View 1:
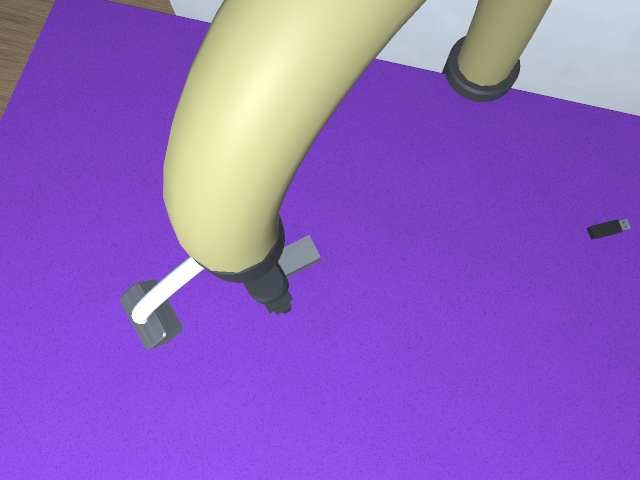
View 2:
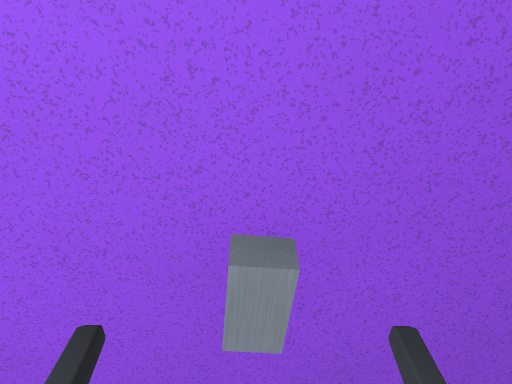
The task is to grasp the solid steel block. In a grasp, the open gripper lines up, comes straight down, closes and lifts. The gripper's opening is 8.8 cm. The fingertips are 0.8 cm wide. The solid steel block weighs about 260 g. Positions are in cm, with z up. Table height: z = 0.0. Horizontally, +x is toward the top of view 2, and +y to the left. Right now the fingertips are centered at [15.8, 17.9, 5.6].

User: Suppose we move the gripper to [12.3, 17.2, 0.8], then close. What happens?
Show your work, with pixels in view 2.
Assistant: Open fingertips: [171, 292] and [355, 293]
Their height above the table: 0.8 cm
Way in: clear.
The fingers overlap it by 1.3 cm from their tips.
Width at the pads: 2.9 cm
Once gripped, the pads press on it head-on.
Weight: about 260 g
Center of mass: [257, 296], 0.0 cm horizontally from the middle of where it's gripped
The pads can hold that.
Answer: It's held firmly, and lifts cleanly.
